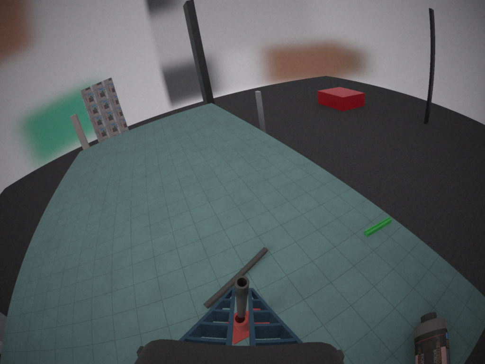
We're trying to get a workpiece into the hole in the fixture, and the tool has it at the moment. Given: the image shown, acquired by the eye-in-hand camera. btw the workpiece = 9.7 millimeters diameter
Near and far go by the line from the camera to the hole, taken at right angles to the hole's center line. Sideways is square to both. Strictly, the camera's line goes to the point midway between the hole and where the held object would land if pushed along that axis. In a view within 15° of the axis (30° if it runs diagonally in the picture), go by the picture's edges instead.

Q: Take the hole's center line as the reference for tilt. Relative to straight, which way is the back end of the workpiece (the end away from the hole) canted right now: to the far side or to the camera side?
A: Camera side

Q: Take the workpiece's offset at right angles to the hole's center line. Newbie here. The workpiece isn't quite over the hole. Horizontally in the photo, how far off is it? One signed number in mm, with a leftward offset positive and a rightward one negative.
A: -4 mm

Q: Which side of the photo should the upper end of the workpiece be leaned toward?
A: The left.

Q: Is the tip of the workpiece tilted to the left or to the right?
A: The tip is tilted to the left.

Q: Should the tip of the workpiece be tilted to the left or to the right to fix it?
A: The tip should be tilted to the right.

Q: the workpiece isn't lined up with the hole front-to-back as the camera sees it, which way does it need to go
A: forward, toward the camera
